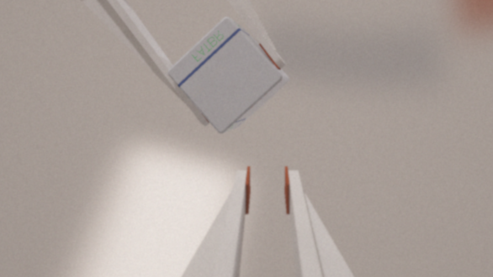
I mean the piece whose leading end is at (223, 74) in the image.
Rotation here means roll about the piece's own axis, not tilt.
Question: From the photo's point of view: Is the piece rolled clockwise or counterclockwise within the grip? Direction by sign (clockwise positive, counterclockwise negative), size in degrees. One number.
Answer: -5

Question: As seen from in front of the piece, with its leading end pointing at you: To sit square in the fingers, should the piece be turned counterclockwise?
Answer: no

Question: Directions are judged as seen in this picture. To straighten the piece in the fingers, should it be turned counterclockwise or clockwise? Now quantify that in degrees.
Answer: clockwise, 5°

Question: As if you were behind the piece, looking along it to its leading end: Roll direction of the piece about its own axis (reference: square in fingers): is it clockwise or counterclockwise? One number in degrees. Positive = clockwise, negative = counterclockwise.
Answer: 5
